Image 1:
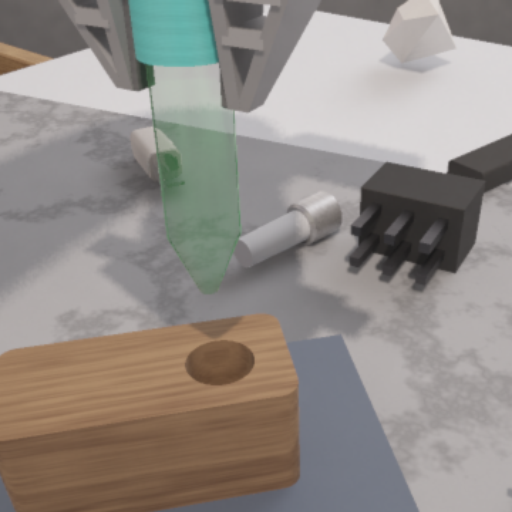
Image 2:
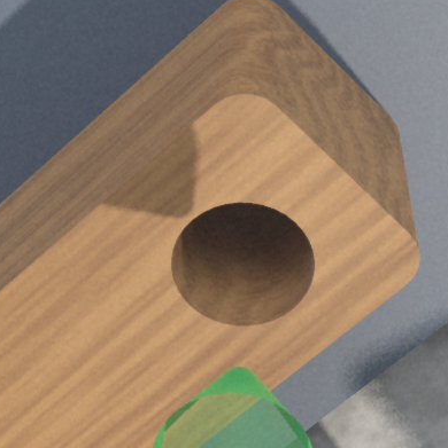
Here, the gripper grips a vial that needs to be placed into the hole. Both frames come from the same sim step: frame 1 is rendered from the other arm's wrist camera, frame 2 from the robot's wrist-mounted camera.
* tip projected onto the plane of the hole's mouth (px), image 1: (217, 364)
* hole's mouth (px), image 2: (242, 265)
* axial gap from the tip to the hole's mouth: 19.5 mm

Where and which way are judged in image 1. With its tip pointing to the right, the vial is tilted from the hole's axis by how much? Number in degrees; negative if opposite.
-1

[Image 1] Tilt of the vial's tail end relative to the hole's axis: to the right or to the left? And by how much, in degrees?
right, 1 deg
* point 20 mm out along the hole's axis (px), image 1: (211, 285)
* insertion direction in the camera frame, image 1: [0.03, 0.78, 0.62]

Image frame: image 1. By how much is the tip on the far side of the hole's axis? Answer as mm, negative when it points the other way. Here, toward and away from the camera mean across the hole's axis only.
-0.9

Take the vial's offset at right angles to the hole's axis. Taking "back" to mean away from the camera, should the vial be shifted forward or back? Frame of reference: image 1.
back
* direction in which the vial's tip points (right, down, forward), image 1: [0.02, 0.81, 0.58]
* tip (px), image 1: (209, 290)
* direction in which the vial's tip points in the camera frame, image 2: [0.01, -0.37, 0.93]
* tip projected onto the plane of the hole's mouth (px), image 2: (243, 273)

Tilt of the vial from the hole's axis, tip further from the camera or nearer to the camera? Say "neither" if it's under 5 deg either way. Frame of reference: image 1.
neither

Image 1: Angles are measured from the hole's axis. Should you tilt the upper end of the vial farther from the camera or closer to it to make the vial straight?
closer
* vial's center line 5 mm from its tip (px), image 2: (236, 412)
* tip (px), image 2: (239, 382)
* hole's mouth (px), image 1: (220, 361)
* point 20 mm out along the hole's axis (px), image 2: (237, 376)
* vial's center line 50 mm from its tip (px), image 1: (184, 16)
